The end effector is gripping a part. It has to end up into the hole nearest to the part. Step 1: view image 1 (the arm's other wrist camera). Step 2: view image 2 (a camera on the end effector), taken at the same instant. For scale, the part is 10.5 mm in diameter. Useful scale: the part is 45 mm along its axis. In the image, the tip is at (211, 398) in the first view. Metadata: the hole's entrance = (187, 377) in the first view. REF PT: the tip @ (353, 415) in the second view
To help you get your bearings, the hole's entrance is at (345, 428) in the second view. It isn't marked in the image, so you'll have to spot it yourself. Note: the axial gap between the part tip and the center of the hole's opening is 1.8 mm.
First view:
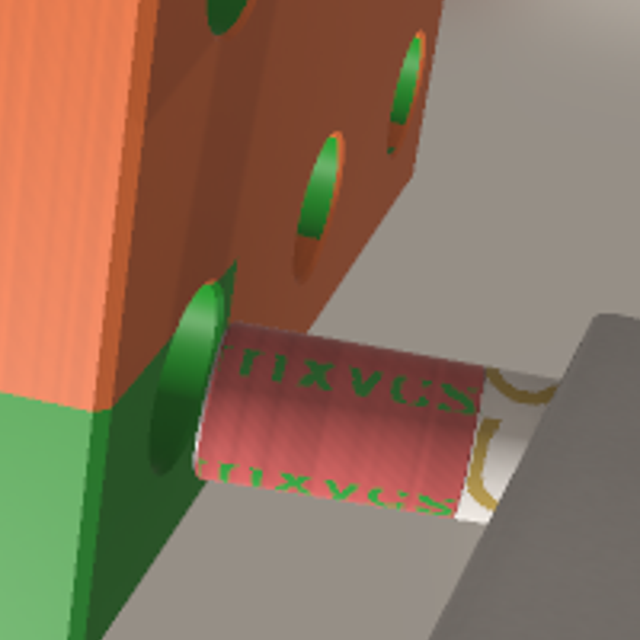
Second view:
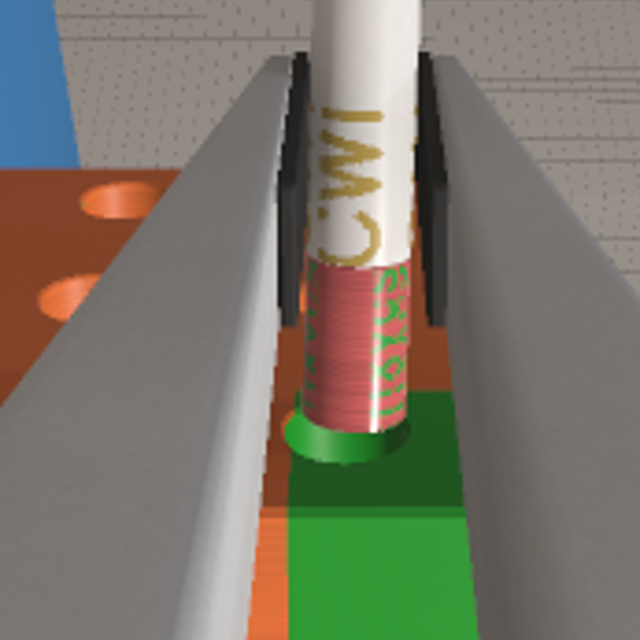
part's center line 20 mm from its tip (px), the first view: (512, 448)
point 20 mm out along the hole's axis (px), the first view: (486, 443)
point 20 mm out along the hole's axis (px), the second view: (344, 248)
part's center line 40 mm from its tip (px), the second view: (365, 24)
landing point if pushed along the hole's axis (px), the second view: (353, 431)
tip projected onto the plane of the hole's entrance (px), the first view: (183, 392)
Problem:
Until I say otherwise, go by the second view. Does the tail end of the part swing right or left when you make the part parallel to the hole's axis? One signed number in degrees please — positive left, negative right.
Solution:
+2
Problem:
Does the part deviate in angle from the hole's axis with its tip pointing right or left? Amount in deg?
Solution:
left, 2 degrees
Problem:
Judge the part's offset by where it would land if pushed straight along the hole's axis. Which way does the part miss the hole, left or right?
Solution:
right
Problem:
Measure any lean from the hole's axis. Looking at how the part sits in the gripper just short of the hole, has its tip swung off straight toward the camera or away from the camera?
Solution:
Its tip has swung 9° toward the camera.
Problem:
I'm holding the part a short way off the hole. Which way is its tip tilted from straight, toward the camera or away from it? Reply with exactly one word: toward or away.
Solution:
toward
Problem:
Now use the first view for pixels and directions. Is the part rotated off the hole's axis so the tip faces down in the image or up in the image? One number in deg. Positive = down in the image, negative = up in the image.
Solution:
+3
